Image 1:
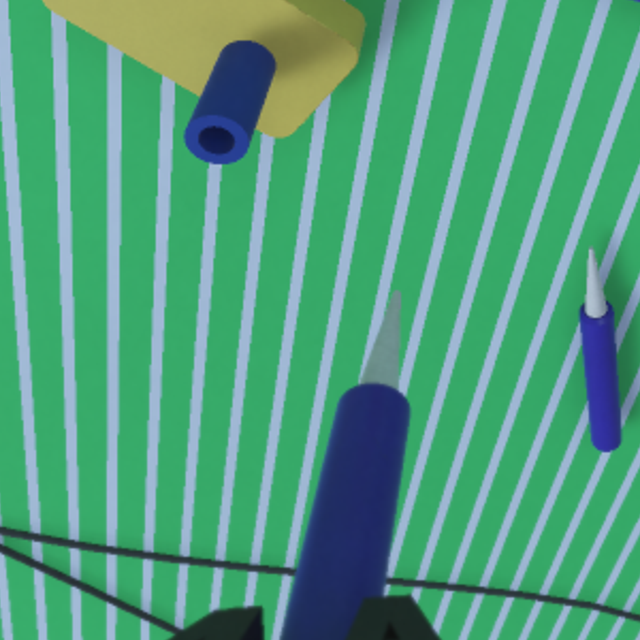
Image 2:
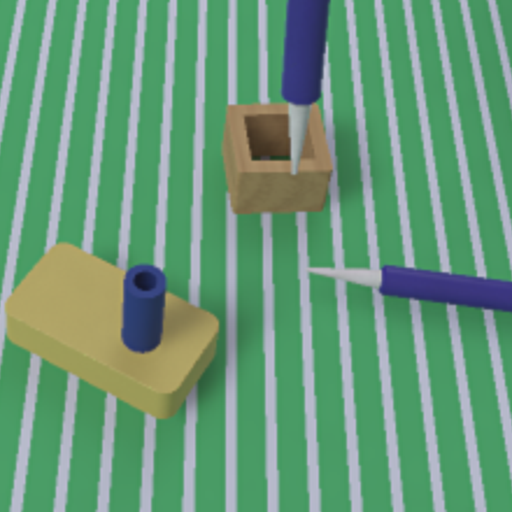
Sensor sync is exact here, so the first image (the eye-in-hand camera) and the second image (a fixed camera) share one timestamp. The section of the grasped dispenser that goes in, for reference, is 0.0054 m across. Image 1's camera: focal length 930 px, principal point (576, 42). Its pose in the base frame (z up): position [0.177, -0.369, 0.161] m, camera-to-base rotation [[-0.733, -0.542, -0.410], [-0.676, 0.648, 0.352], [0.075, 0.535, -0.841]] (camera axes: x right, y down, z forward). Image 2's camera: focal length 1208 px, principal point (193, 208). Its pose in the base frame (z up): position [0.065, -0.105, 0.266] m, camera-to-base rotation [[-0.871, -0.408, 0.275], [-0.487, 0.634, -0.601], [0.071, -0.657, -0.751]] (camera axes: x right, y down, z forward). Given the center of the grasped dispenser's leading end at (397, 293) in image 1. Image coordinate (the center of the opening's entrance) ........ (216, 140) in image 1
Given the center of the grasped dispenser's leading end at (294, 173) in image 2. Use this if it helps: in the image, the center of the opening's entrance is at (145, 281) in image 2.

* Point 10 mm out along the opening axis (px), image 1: (200, 180)
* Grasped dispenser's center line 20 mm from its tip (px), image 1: (375, 400)
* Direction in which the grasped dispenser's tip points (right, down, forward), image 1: [-0.05, -0.39, 0.92]
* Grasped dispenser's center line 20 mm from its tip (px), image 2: (300, 100)
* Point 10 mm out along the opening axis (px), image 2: (147, 254)
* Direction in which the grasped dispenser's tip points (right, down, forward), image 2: [-0.01, 0.77, 0.64]
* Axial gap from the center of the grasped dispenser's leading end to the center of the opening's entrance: 34.1 mm
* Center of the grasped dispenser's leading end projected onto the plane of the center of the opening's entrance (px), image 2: (276, 267)
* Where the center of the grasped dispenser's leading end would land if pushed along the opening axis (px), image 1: (414, 139)
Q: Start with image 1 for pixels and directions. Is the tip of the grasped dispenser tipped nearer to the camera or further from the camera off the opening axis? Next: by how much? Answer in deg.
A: 8.5° further
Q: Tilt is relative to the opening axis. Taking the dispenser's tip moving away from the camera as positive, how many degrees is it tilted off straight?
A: 8.5°
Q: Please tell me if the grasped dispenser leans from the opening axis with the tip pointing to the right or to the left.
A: Right
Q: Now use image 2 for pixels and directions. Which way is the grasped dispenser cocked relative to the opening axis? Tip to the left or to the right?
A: Right
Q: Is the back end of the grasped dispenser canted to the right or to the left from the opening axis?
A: Left
